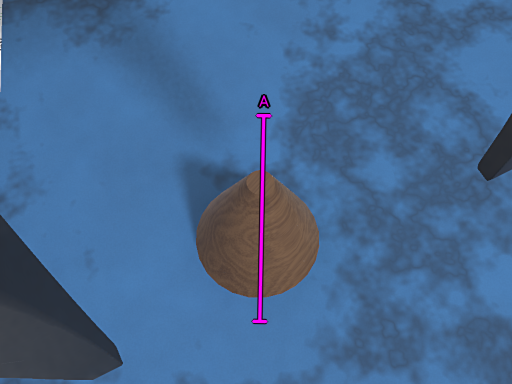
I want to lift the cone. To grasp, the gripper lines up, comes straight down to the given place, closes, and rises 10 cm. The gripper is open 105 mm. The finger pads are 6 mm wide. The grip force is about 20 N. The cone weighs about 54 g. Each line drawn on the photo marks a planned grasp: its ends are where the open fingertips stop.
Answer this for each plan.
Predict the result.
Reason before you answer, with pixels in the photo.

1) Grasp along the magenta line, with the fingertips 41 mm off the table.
Open fingertips: (259, 321) and (263, 115)
Way in: clear.
The fingers overlap it by 25 mm from their tips.
Width at the pads: 31 mm
Once gripped, the pads press on it about 20° from head-on.
Weight: about 54 g
Center of mass: (258, 223), 1 mm horizontally from the middle of where it's gripped
The pads can hold that.
Answer: It's held firmly, and lifts cleanly.
